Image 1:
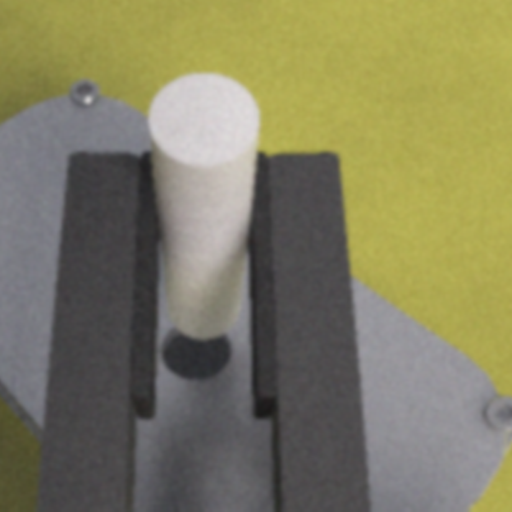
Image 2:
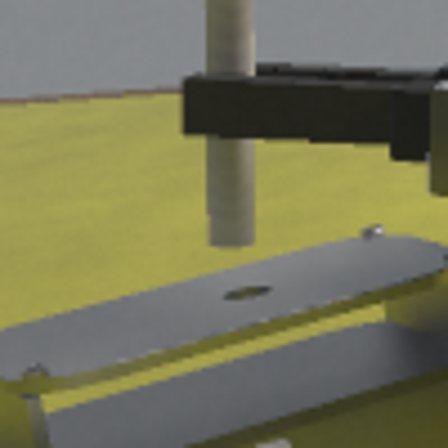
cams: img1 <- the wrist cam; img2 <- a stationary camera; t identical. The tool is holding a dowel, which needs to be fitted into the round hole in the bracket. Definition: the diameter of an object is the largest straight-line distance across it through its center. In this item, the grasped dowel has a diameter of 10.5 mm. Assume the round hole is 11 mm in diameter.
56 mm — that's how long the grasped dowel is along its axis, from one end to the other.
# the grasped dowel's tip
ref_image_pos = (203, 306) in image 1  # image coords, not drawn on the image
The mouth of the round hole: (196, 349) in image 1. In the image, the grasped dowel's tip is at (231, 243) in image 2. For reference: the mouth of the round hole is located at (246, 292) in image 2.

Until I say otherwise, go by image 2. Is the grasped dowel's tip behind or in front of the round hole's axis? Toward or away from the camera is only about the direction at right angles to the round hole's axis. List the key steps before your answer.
Image 2: tip at (231, 243), round hole at (246, 292)
Image 1: tip at (203, 306), round hole at (196, 349)
Let g be the gap along the axis, d the offset away from image 2's camera, and s the offset to the right in image 2
s ≈ -1.3 mm
In image 2 it looks 11.5 mm out along the axis: 0.97 g + 0.23 d = 11.5
In image 1 it looks 2.2 mm across the axis (right is positive): 0.98 d + 0.21 s = 2.2
Solving: g = 11.3 mm, d = 2.5 mm
Answer: Behind
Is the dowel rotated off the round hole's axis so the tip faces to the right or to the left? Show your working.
Tip at (231, 243)
50 mm back along its center line: (229, 20)
If it were straight, that would be at (193, 23)
The difference has a component of 36.5 px to the right
At about 4.69 px/mm, that's 36.5 / 4.69 = 7.8 mm
Its top leans asin(7.8 / 50) = 9° that way, so its tip points to the left
Answer: Left
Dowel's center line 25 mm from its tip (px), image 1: (203, 242)
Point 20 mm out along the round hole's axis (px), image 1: (185, 292)
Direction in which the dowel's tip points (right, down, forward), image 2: [-0.03, 0.99, 0.17]
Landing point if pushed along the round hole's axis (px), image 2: (240, 291)
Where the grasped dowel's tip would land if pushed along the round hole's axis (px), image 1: (208, 337)
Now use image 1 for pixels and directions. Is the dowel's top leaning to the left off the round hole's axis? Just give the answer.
No
